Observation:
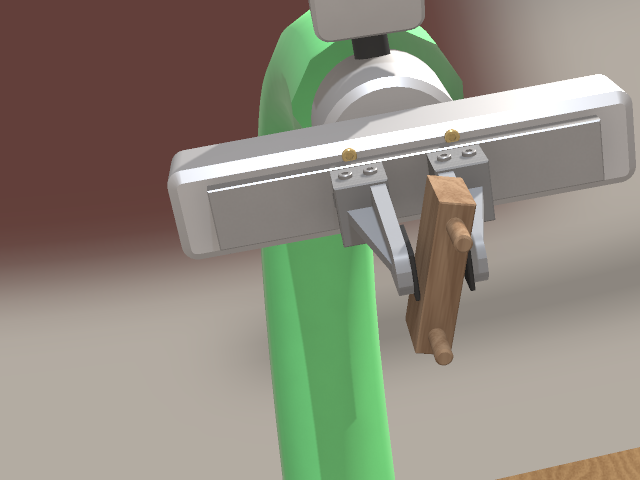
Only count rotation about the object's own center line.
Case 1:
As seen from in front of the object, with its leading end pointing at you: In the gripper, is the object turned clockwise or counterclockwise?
Clockwise

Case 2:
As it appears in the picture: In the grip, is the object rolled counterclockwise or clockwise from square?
Clockwise

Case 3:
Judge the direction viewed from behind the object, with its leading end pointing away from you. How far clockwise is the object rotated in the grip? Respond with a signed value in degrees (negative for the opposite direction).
-16

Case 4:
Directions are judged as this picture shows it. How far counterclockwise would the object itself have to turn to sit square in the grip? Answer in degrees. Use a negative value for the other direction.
+16
